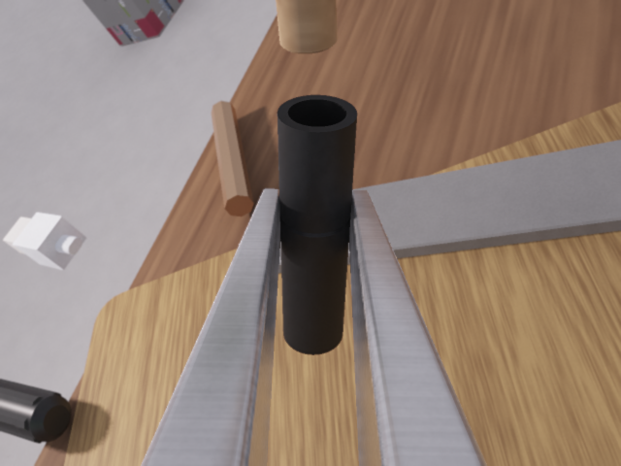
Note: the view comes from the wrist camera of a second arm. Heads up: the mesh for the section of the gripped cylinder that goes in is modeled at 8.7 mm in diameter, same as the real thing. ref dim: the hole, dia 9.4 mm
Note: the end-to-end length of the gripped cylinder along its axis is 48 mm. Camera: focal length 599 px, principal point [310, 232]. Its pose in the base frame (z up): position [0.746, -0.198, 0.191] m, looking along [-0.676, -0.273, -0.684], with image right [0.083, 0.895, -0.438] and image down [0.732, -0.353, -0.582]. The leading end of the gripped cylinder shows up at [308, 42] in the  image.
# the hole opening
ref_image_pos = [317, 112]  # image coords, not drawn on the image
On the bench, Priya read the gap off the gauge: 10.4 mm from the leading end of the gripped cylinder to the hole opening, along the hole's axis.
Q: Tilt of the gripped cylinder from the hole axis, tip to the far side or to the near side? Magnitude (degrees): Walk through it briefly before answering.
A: If it were straight, the gripped cylinder would be seen about 69° from end-on
It's seen about 66° from end-on
Its back end leans 69 - 66 = 3° to the near side, so its tip points to the far side
Answer: 3° to the far side
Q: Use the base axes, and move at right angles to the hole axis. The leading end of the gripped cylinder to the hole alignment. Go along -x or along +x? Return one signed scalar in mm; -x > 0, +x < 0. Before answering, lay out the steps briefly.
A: Move right ≈ 1.5 mm, along [0.09, 0.89, -0.45]
Move to the far side ≈ -2.5 mm, along [-0.98, 0.02, -0.18]
x: 1.5 × 0.09 + -2.5 × -0.98 = 2.6 mm
Answer: -2.6
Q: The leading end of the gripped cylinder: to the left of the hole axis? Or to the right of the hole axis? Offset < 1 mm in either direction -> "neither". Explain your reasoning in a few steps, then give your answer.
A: Tip at [308, 42], hole at [317, 112]
Gap along the axis ≈ 10.4 mm
Pushed straight in, it lands at [308, 105]
Its miss has a component of 9.2 px left
Scale that way ≈ 6.23 px/mm
Offset = 9.2 / 6.23 = 1.5 mm
Answer: left
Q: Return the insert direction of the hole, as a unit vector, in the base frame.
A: [0.15, -0.46, -0.88]
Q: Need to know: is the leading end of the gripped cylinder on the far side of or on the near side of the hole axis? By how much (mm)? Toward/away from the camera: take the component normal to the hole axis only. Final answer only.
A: 2.5 mm to the far side
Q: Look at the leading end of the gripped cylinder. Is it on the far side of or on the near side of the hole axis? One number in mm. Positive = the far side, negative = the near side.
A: 2.5
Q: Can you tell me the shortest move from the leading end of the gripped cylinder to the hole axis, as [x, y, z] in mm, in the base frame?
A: [2.6, 1.3, -0.2]
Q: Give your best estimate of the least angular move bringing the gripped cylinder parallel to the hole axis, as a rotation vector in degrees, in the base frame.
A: [-4, -2, 1]
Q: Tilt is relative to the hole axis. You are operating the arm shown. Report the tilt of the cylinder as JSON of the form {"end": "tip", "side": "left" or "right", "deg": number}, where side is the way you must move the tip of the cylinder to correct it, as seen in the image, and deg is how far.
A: {"end": "tip", "side": "left", "deg": 4}
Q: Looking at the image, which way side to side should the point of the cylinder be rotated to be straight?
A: Left
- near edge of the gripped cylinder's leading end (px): [308, 53]
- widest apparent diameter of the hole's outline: 59 px
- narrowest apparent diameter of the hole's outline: 27 px
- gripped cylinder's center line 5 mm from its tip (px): [306, 9]
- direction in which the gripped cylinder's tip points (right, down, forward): [0.06, 0.75, 0.66]
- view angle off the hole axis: 63°
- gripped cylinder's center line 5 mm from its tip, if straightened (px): [309, 9]
